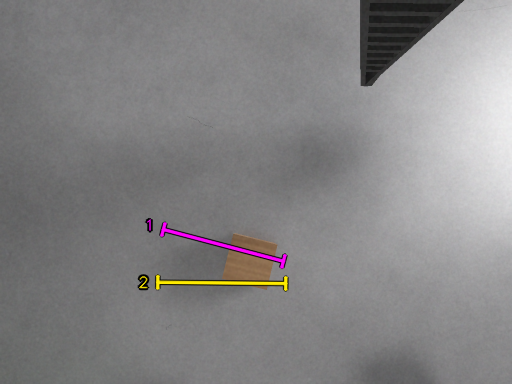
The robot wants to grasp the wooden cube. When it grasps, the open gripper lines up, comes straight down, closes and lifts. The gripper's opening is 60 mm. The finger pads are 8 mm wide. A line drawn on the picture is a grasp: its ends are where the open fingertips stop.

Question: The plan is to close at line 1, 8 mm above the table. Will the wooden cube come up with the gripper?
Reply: Yes.
